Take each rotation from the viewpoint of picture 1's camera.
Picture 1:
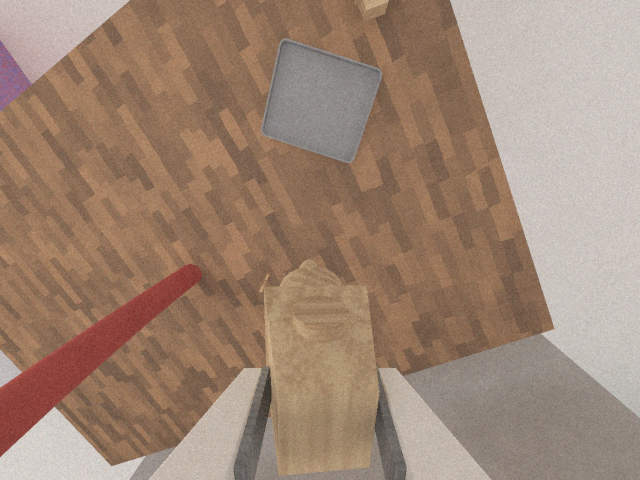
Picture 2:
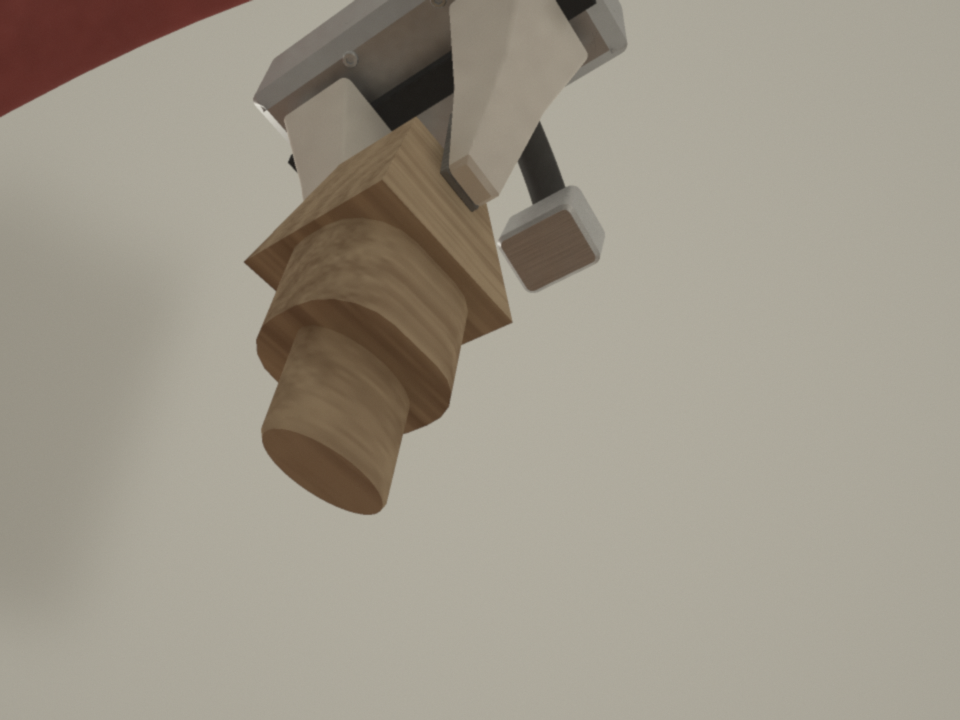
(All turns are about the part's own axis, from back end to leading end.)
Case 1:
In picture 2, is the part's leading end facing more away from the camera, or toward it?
Toward

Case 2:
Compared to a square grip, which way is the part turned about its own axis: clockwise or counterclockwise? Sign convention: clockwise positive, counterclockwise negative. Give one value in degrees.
+2
